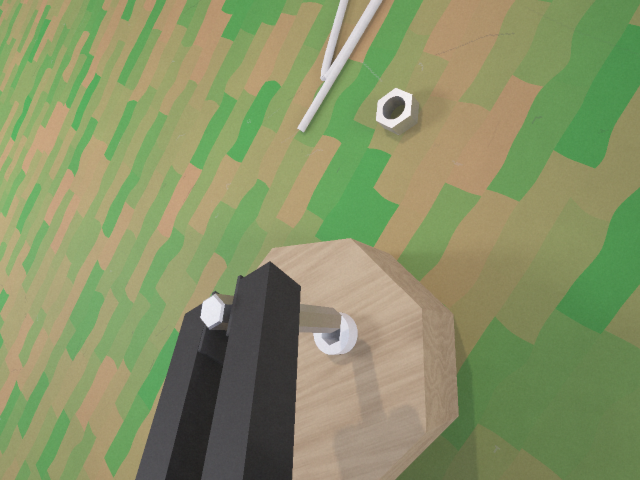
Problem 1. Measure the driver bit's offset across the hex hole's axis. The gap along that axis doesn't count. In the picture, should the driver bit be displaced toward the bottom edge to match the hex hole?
Yes
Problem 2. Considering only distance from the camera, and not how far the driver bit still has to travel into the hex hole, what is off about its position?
It is too close to the camera
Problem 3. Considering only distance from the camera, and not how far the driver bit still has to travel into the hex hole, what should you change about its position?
Move it farther from the camera
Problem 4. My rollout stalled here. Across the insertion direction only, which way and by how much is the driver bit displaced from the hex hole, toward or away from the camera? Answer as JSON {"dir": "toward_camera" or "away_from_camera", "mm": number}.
{"dir": "toward_camera", "mm": 6.0}
